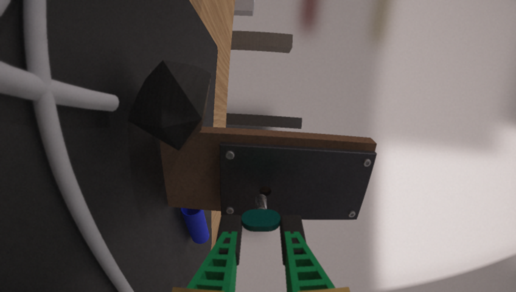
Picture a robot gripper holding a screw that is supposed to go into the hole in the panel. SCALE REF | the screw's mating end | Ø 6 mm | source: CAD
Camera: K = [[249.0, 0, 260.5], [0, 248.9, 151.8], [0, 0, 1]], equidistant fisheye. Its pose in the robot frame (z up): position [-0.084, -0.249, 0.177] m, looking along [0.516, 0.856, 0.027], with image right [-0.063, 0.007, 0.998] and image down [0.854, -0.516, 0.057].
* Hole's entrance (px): (265, 191)
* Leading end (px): (260, 198)
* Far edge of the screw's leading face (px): (261, 202)
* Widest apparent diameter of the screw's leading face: 11 px
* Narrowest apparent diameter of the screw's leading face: 9 px
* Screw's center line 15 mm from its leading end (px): (260, 216)
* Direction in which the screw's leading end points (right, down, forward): [0.00, -0.42, 0.91]
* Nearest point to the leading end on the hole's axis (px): (265, 198)
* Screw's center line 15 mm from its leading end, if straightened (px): (260, 216)
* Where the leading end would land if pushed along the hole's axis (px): (260, 191)

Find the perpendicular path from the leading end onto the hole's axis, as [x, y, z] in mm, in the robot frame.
[-0.1, 0.0, 2.5]

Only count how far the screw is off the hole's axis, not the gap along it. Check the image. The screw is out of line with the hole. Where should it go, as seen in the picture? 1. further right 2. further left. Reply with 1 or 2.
1

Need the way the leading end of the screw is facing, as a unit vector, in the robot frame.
[0.11, 0.99, 0.00]

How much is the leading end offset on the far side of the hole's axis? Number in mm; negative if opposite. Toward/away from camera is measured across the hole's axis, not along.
-0.1
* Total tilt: 0 deg
